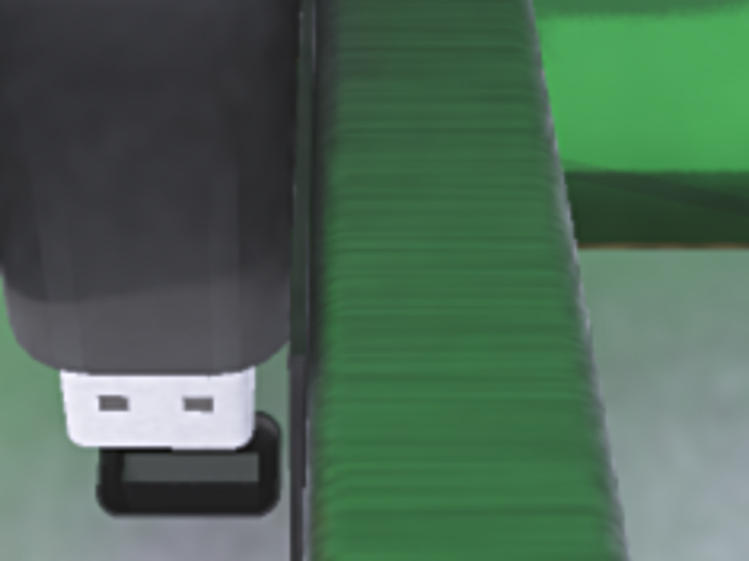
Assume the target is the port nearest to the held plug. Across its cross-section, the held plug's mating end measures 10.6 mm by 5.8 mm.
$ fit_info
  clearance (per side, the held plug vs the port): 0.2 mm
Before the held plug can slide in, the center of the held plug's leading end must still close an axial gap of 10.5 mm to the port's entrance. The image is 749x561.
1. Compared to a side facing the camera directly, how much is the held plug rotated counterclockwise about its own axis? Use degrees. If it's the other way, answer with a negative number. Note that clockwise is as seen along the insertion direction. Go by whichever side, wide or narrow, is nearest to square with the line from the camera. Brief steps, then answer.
Across its tip, its midline runs from [71, 403] to [253, 405]
Square to the camera, that would run from [71, 413] to [253, 394]
So it's rolled about 8° clockwise
=> -8
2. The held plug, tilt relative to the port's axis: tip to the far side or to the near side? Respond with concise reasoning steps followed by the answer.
If it were straight, the held plug would be seen about 20° from end-on
It's seen about 32° from end-on
Its rear end leans 32 - 20 = 12° to the far side, so its tip points to the near side
=> near side
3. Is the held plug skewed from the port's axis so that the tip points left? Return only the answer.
yes
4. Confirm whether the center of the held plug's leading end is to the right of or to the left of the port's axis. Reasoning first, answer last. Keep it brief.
Tip at [162, 404], port at [189, 463]
Gap along the axis ≈ 10.5 mm
Pushed straight in, it lands at [175, 462]
Its miss has a component of 13.6 px left
Scale that way ≈ 16.1 px/mm
Offset = 13.6 / 16.1 = 0.8 mm
=> left
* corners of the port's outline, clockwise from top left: [106, 415], [277, 415], [275, 513], [99, 513]
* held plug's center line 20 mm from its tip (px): [147, 191]
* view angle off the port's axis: 18 deg
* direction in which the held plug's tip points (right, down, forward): [-0.02, 0.74, 0.67]
